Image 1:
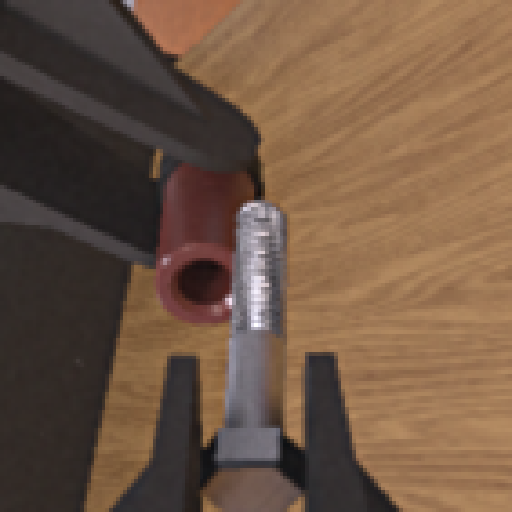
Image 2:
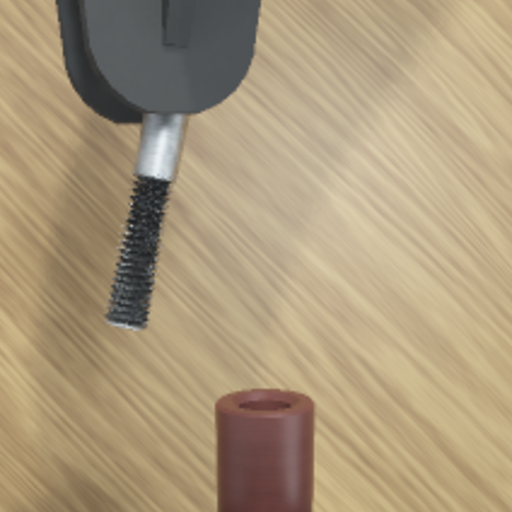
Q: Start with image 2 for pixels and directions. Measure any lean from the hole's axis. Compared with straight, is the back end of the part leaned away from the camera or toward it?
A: Away from the camera
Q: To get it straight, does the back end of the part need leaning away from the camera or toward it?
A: Toward the camera
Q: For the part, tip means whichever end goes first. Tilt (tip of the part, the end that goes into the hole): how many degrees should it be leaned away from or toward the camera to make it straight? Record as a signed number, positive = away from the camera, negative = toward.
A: 2°
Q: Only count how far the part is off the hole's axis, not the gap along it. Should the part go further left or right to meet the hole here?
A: right
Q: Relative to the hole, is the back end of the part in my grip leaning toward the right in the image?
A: Yes
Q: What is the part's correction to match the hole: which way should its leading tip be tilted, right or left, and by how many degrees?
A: Right, 12 degrees
